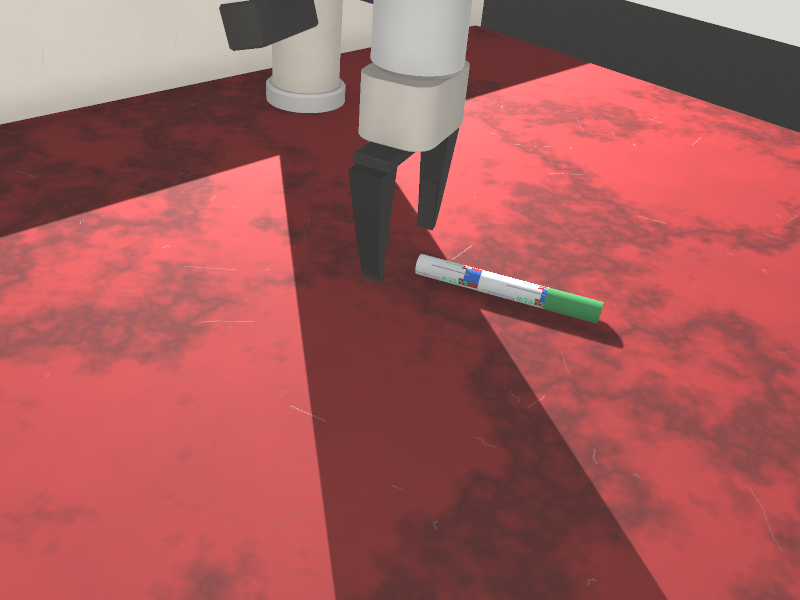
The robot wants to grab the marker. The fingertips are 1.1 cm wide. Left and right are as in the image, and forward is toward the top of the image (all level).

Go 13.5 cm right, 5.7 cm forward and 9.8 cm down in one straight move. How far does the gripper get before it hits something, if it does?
About 12.9 cm
